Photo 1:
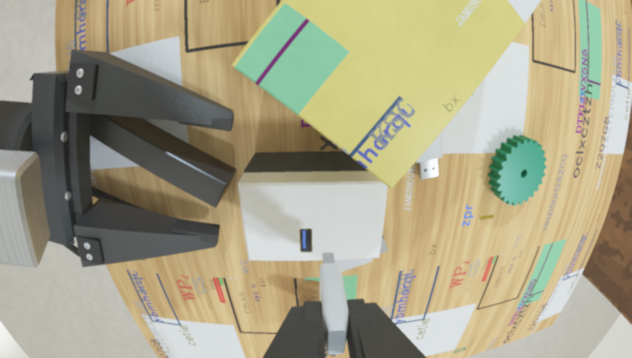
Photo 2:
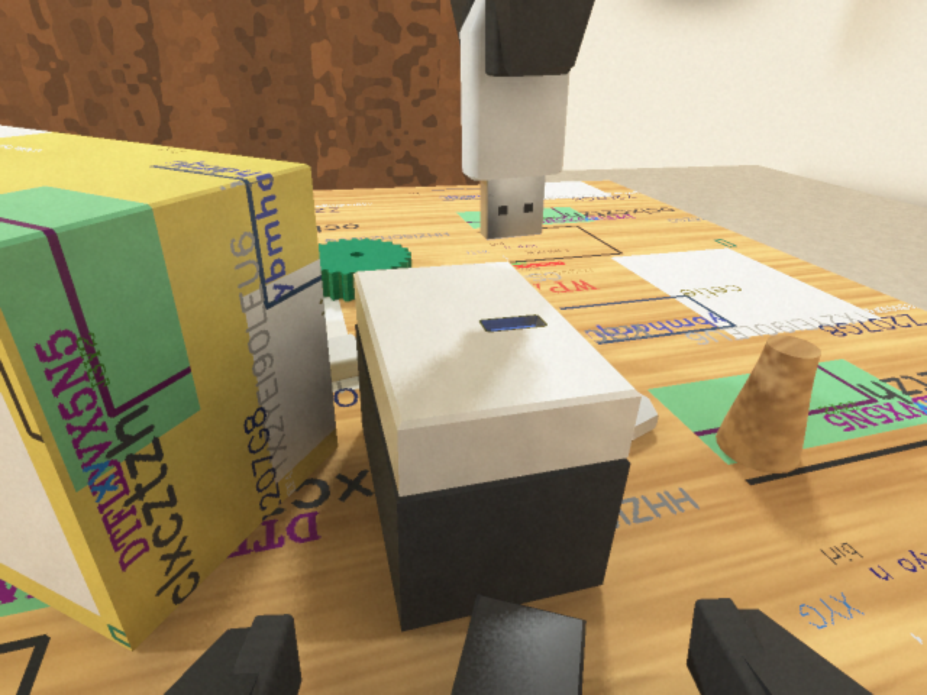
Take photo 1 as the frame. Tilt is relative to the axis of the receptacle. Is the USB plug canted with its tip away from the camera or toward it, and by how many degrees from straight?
Tip away from the camera, 2.9°

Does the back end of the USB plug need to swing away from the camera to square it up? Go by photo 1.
Yes

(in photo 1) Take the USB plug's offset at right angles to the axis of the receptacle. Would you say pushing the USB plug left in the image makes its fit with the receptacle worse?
No

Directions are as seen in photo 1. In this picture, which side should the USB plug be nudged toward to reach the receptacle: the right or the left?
It should be nudged toward the left.

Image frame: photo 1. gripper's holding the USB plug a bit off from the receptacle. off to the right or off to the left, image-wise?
to the right

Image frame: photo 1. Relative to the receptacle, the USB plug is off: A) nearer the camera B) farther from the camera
B

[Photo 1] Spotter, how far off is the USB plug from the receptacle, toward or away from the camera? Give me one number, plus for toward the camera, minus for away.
-1.9 mm
